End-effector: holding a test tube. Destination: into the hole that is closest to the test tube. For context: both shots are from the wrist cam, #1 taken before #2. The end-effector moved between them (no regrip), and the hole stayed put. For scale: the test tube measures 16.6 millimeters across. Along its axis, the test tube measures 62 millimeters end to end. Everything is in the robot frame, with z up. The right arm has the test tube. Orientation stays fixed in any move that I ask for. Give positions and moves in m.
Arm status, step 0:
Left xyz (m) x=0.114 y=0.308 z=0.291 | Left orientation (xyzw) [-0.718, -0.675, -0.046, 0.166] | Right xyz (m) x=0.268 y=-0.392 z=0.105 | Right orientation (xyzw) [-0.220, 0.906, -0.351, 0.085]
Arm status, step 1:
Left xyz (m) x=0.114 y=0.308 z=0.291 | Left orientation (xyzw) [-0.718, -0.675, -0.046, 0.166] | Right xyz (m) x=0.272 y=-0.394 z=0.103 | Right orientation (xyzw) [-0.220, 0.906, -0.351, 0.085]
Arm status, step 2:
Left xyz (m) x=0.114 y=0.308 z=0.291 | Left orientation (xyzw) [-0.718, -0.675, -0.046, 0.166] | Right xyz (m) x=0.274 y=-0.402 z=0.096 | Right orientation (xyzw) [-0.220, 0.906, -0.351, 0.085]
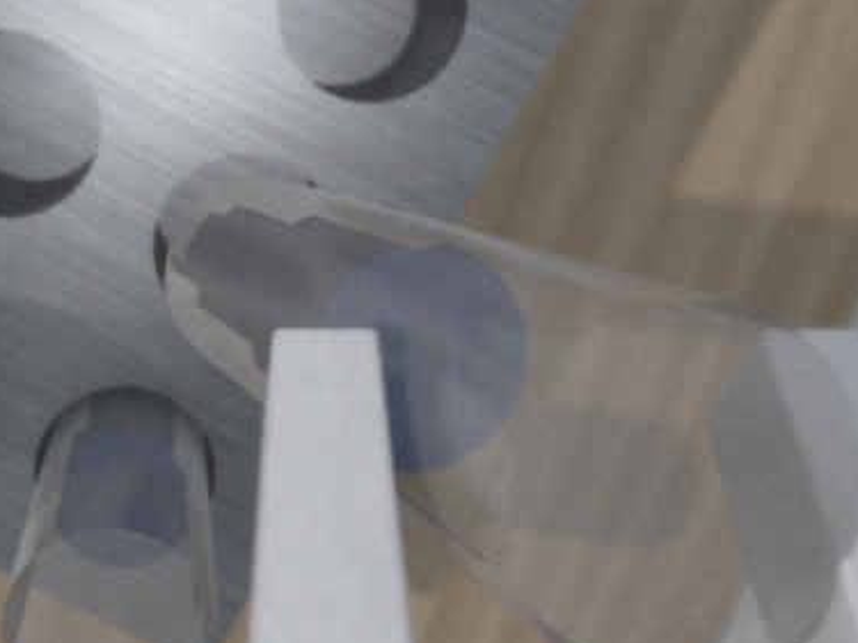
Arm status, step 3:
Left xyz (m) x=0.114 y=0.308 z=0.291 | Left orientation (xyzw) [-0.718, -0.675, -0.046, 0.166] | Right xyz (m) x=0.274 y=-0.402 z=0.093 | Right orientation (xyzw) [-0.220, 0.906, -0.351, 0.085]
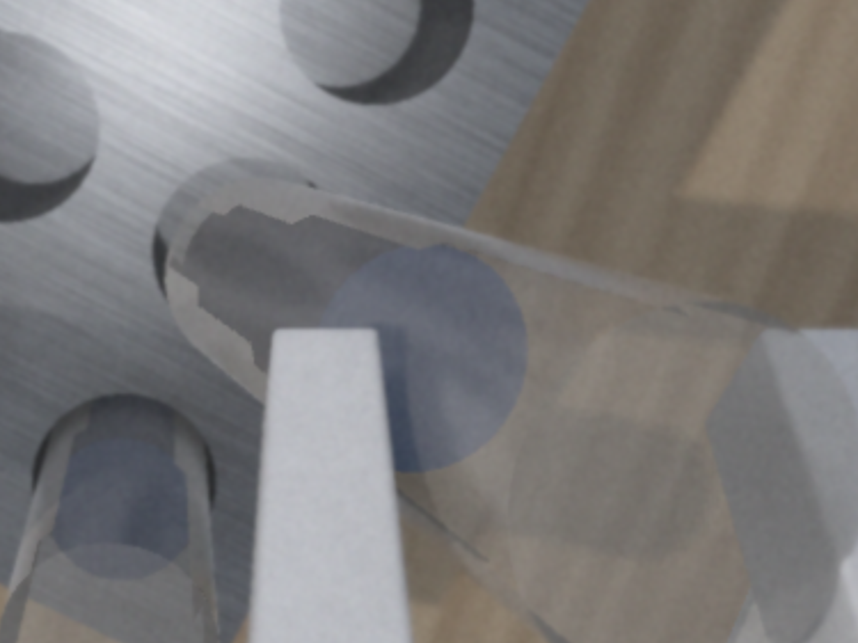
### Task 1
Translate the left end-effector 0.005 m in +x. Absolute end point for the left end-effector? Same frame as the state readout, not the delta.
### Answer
x=0.119 y=0.308 z=0.291
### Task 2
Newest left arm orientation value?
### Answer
[-0.718, -0.675, -0.046, 0.166]
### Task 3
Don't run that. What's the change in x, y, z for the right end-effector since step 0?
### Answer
x=0.006 y=-0.010 z=-0.012
